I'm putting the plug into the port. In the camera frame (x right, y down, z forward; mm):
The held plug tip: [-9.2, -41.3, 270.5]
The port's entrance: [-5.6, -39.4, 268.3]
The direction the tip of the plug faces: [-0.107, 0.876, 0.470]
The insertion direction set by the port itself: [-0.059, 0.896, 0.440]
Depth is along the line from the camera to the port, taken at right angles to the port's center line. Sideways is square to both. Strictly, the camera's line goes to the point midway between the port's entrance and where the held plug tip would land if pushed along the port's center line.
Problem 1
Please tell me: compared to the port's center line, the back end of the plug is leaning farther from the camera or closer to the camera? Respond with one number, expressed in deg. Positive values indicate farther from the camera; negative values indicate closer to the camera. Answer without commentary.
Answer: -2

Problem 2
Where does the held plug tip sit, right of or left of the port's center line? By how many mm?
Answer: left, 3.6 mm

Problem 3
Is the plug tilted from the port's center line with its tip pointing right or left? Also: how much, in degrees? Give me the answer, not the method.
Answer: left, 3 deg

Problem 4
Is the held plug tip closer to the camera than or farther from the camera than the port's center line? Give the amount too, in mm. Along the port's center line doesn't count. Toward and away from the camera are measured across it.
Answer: farther, 2.9 mm
